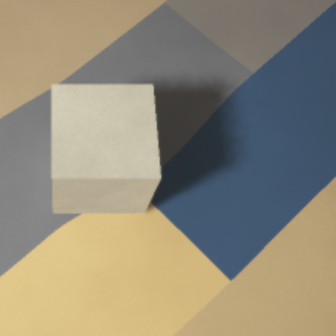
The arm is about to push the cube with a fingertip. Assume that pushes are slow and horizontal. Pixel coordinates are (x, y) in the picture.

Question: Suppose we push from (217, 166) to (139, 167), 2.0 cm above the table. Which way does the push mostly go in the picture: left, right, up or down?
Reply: left

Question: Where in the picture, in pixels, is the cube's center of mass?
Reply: (100, 152)

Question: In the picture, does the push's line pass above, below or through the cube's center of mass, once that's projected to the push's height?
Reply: Below it

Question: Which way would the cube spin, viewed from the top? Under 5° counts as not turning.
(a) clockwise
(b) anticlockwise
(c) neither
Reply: a
